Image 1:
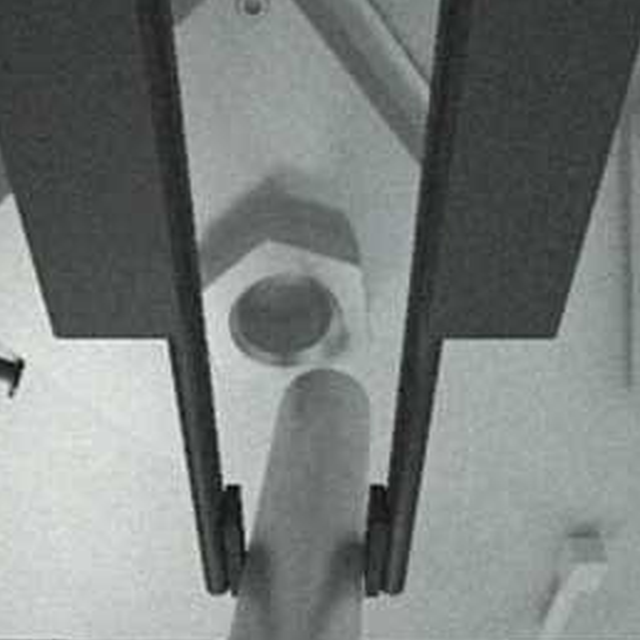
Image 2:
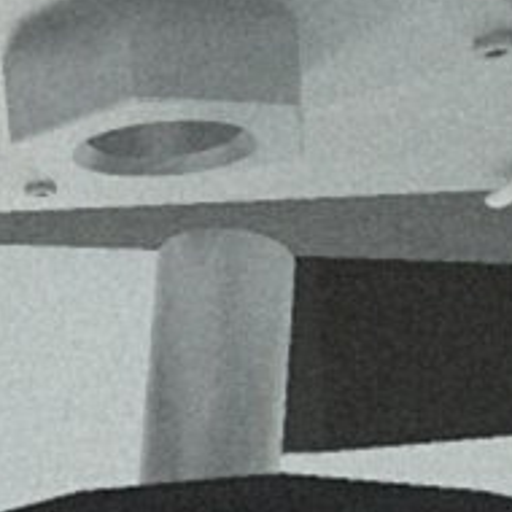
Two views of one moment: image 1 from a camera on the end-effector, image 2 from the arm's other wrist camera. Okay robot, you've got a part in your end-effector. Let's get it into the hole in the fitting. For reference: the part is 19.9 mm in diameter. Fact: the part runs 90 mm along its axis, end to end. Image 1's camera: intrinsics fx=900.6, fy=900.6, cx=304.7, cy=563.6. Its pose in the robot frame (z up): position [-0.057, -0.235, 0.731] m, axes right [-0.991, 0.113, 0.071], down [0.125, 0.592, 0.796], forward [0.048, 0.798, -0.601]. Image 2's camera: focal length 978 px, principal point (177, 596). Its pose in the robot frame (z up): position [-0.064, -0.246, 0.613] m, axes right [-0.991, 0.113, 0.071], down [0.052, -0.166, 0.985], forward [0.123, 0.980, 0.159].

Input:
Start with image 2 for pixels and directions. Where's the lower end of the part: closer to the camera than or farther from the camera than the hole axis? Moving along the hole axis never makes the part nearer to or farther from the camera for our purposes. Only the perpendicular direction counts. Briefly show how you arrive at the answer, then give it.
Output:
Image 2: tip at (225, 261), hole at (165, 151)
Image 1: tip at (325, 410), hole at (285, 323)
Let g be the gap along the axis, d the offset away from image 2's camera, and s the offset to the right in image 2
s ≈ 7.2 mm
In image 2 it looks 15.2 mm out along the axis: 0.96 g + 0.26 d - 0.01 s = 15.2
In image 1 it looks 19.0 mm out along the axis: 0.62 g + 0.79 d + 0.02 s = 19.0
Solving: g = 12.0 mm, d = 14.5 mm
Final answer: Farther

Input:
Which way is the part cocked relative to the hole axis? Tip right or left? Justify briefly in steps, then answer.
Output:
Tip at (225, 261)
30 mm back along its center line: (209, 463)
If it were straight, that would be at (238, 469)
The difference has a component of 28.9 px left
At about 6.87 px/mm, that's 28.9 / 6.87 = 4.2 mm
Its rear end leans asin(4.2 / 30) = 8° that way, so its tip points right
Final answer: Right

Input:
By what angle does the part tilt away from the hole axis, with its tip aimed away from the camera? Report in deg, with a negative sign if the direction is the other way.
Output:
16

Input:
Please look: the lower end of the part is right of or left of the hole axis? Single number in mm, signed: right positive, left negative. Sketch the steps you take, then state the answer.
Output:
Tip at (225, 261), hole at (165, 151)
Gap along the axis ≈ 11.7 mm
Pushed straight in, it lands at (220, 176)
Its miss has a component of 53.2 px right
Scale that way ≈ 7.37 px/mm
Offset = 53.2 / 7.37 = 7.2 mm
Final answer: 7.2
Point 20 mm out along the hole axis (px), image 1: (291, 387)
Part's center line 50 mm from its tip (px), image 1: (307, 548)
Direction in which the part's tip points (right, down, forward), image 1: [0.08, -0.61, 0.79]
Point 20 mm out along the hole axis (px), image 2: (176, 311)
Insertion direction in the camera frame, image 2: [-0.07, -0.98, -0.16]
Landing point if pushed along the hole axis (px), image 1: (321, 374)

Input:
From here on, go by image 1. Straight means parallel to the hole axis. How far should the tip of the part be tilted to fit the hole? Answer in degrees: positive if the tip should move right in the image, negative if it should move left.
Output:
-7°

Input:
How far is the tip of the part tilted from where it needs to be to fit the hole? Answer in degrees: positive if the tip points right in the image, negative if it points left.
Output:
+7°

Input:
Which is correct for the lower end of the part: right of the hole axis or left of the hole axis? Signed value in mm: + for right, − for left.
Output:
6.5
